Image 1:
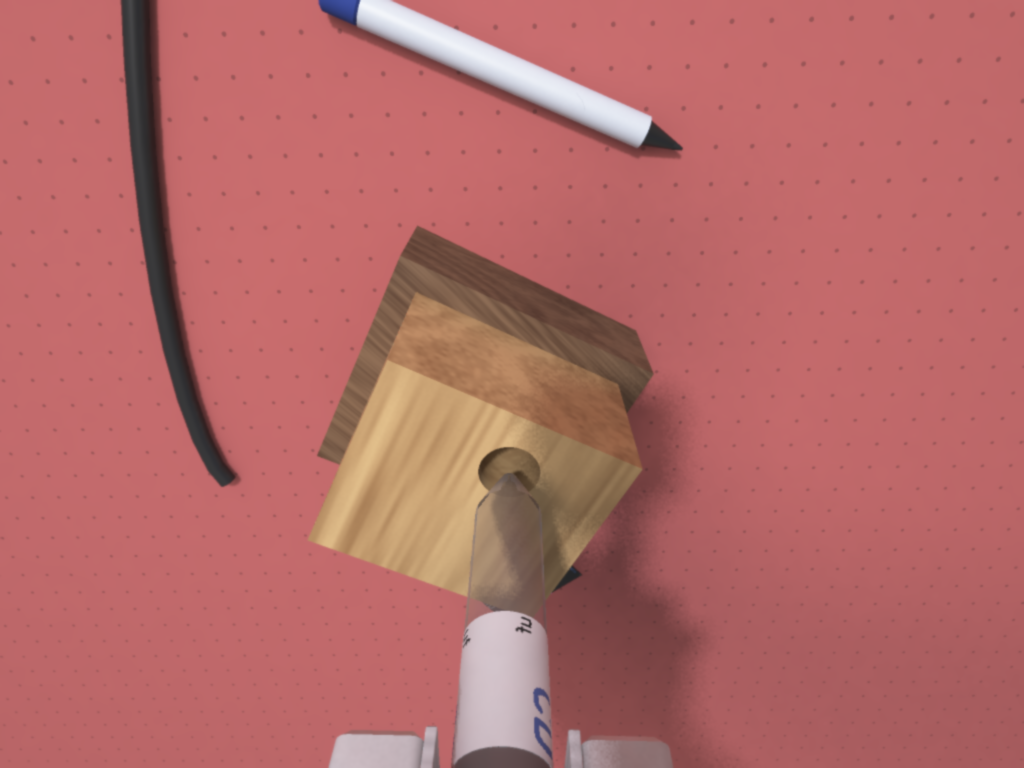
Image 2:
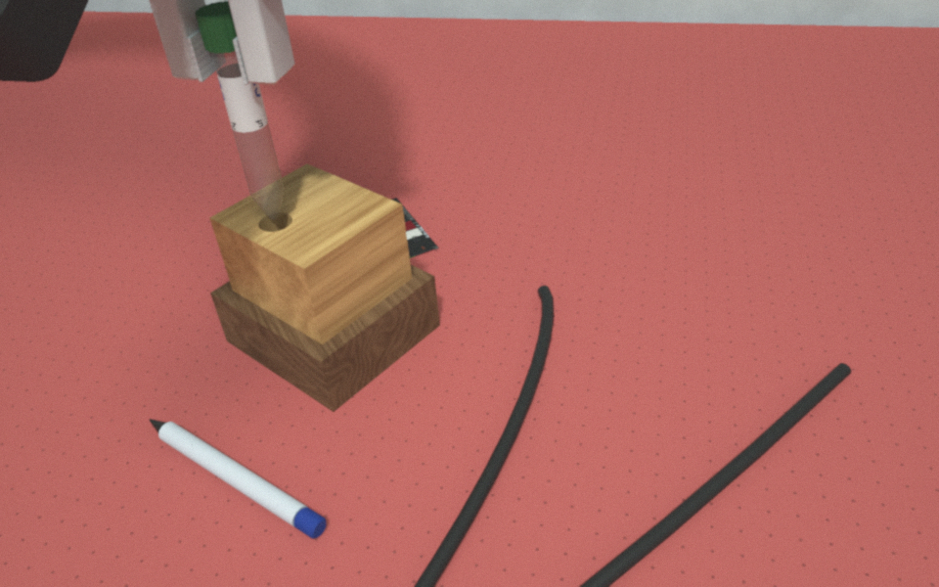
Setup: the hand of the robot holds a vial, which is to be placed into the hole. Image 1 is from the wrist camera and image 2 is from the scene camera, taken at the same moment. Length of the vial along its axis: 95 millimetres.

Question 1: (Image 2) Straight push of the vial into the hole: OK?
Yes. It's lined up and straight, so slide it straight in.

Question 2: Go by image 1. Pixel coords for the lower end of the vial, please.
(509,479)

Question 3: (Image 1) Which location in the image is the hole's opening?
(509,472)

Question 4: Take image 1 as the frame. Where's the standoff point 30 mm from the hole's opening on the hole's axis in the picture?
(507,560)

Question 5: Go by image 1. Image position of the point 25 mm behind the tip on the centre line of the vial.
(507,552)

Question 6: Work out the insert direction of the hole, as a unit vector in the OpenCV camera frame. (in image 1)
[0.01, -0.48, 0.88]

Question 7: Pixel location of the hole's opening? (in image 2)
(275,222)

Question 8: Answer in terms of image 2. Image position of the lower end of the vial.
(274,217)

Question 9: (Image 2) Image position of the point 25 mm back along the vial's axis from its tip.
(261,169)

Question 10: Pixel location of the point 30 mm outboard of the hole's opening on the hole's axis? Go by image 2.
(260,165)

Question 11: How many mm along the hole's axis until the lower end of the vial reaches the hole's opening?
2.8 mm

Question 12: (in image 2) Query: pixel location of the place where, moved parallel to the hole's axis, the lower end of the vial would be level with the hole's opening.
(275,222)

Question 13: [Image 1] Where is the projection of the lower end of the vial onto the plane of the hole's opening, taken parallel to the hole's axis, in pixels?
(509,472)
